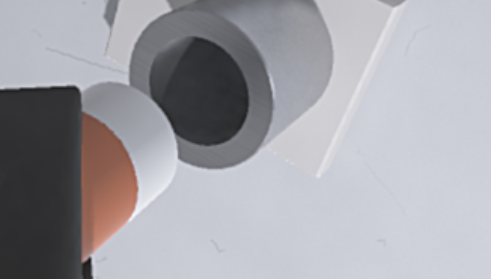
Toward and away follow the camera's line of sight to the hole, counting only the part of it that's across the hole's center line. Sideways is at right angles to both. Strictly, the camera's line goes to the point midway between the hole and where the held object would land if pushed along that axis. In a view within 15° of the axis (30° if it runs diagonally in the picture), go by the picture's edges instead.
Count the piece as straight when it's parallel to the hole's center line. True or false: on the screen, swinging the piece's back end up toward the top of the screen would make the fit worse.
False
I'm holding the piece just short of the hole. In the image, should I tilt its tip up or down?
Down
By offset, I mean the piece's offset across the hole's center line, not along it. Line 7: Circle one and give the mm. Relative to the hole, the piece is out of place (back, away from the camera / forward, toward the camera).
Back, away from the camera, 2.0 mm
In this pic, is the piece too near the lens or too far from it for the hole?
Too far
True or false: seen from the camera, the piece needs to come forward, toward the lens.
True
